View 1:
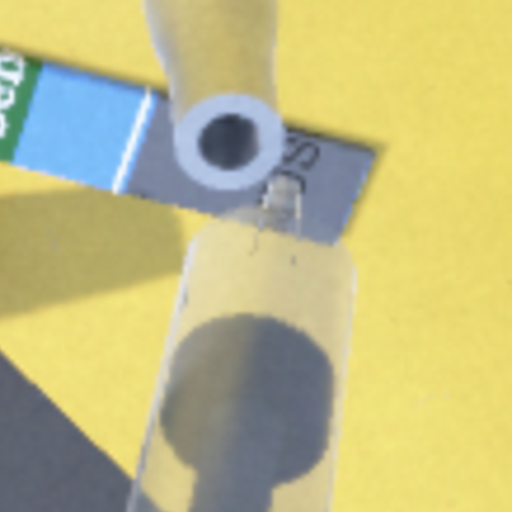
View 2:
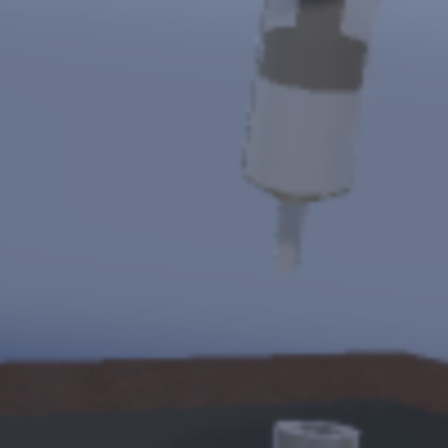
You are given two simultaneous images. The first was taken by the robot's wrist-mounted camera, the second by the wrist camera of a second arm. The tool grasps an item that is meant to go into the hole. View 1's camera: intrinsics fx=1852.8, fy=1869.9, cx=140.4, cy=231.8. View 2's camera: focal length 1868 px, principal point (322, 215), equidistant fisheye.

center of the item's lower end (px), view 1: (285, 192)
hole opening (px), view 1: (229, 142)
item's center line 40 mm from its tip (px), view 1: (235, 477)
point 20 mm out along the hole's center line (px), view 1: (243, 243)
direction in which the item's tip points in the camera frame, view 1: [0.16, -0.59, 0.79]
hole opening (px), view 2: (317, 429)
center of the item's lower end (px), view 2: (284, 268)
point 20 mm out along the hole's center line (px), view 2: (330, 290)
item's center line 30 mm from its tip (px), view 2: (312, 65)
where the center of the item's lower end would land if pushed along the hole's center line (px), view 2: (269, 418)
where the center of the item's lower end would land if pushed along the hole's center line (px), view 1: (265, 83)
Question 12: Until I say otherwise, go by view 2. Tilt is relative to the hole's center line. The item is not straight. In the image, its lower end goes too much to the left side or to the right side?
left
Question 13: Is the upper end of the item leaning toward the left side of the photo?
No
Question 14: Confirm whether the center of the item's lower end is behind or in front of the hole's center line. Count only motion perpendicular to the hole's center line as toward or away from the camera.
behind
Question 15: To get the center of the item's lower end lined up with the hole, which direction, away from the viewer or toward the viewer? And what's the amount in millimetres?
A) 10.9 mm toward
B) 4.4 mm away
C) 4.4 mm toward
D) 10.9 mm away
C
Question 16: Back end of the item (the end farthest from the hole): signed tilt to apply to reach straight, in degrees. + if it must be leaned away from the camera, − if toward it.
11°
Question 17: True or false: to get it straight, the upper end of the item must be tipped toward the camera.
False
